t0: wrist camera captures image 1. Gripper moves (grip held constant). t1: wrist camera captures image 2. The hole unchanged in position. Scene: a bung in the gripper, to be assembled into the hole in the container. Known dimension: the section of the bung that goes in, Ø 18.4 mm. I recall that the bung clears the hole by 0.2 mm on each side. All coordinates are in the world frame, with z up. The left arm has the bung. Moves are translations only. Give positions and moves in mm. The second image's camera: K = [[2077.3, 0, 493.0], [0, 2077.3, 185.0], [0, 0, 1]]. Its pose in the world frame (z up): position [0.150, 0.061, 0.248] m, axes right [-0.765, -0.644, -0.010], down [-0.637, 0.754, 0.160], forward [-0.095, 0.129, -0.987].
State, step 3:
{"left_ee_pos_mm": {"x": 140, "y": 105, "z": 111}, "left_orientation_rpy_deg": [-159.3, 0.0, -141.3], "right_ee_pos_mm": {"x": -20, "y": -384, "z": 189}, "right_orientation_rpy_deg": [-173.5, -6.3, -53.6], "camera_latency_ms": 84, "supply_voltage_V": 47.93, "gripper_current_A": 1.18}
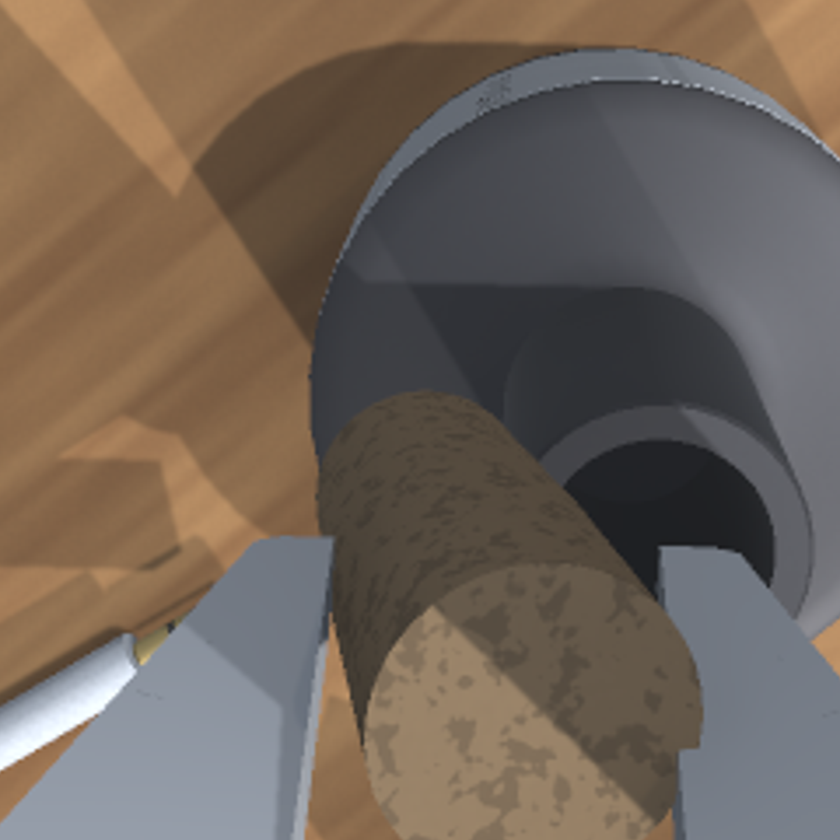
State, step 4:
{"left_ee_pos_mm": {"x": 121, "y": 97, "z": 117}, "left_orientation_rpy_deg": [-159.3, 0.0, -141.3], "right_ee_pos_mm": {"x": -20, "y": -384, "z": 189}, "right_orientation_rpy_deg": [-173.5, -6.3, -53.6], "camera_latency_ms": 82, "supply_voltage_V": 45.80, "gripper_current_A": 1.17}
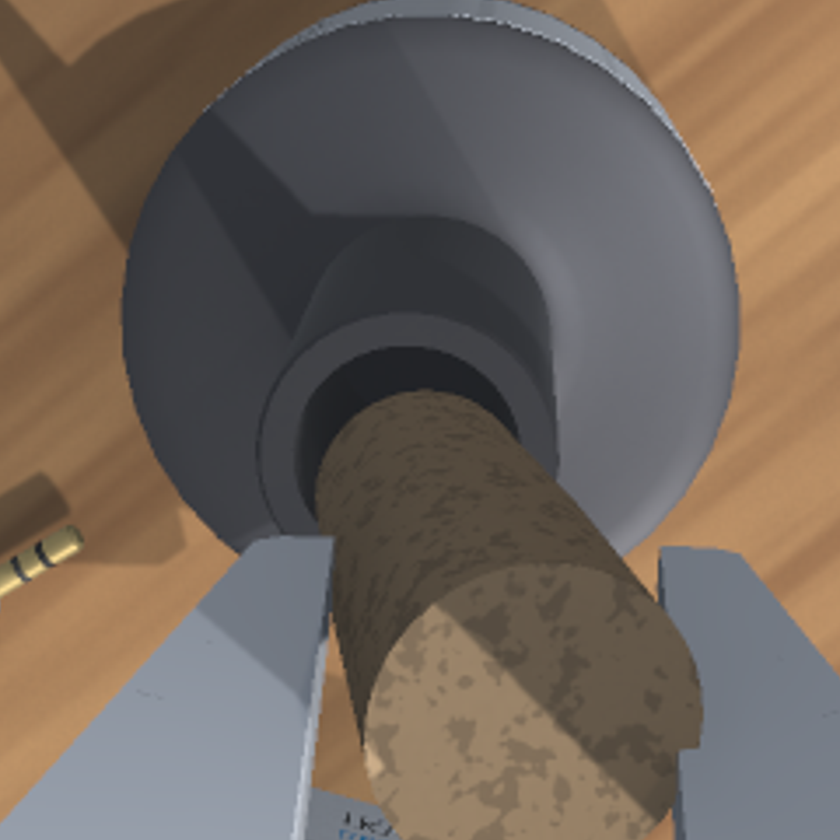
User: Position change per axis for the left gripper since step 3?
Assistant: {"x": -19, "y": -8, "z": 6}
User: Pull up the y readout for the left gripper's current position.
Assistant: 97
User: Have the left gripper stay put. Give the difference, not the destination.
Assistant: {"x": 0, "y": 0, "z": 0}
